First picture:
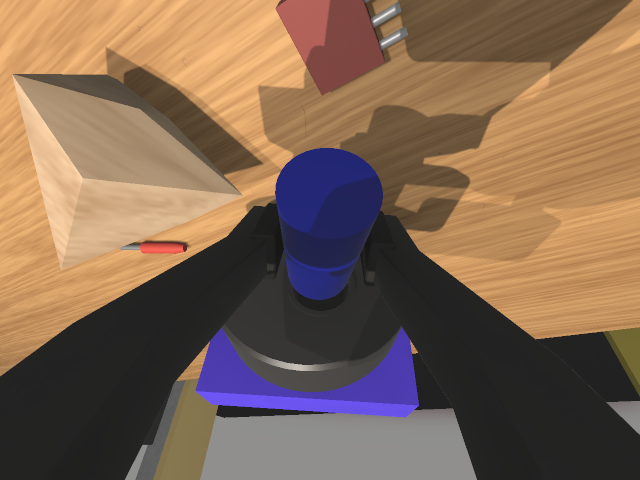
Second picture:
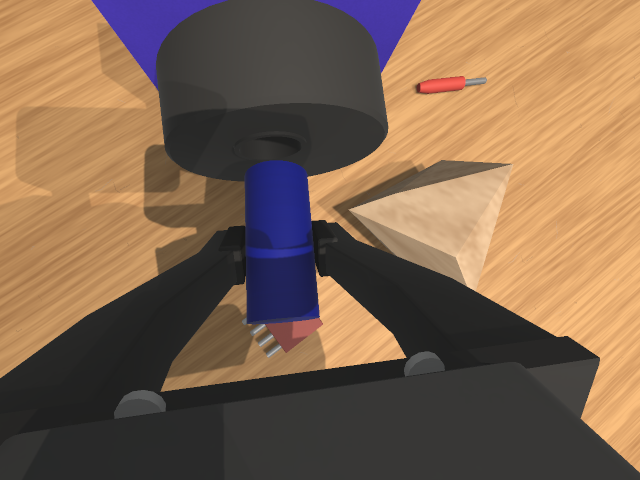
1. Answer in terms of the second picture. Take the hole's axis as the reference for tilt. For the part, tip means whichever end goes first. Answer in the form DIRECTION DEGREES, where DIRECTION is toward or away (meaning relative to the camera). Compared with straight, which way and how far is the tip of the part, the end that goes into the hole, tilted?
away 15
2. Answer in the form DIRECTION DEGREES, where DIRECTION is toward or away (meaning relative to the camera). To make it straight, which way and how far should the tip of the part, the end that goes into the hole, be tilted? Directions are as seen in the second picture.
toward 15
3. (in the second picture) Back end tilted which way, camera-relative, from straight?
Toward the camera.
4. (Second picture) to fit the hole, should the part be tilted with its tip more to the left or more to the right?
left
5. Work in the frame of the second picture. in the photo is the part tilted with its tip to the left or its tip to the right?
right
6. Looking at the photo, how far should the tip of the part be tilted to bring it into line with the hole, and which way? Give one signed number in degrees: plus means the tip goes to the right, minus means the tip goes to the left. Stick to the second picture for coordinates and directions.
-4°
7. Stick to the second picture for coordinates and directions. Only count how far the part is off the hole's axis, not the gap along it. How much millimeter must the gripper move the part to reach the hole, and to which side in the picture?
0.8 mm to the left
